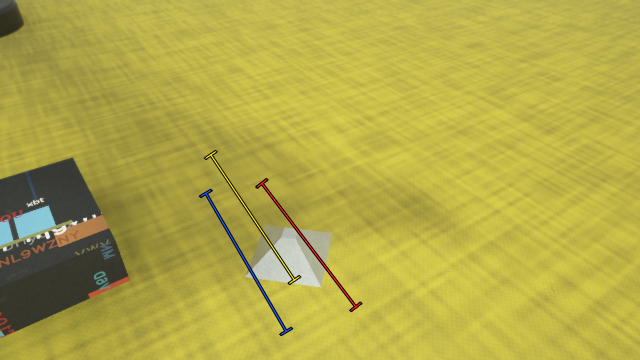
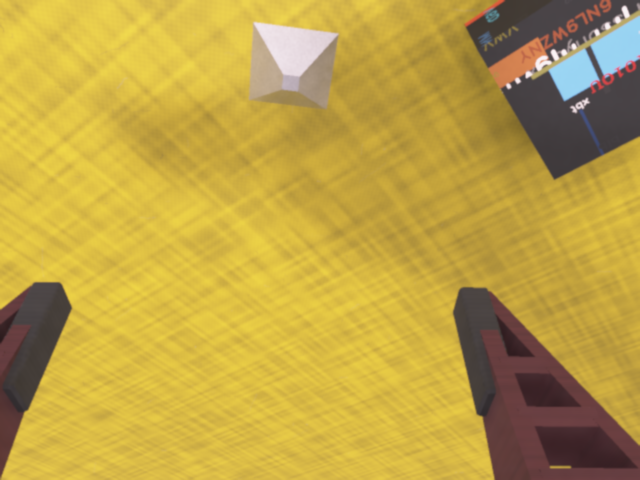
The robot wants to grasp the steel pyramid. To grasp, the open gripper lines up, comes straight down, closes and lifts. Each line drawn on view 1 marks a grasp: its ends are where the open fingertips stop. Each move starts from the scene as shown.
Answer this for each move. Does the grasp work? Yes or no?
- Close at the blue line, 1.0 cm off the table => No
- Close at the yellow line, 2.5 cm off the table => No
